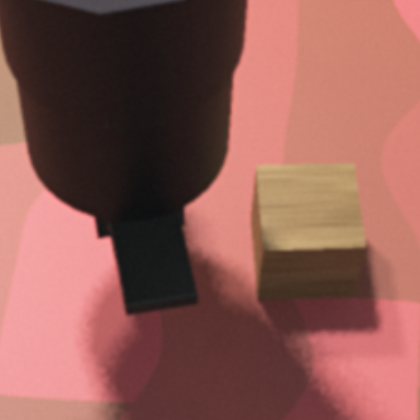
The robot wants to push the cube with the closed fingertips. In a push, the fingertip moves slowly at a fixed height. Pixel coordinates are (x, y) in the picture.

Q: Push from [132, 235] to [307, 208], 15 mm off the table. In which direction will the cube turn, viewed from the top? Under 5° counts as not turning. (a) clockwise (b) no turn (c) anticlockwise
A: a

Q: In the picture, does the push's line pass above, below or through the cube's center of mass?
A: Above it

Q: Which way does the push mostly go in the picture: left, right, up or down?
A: right
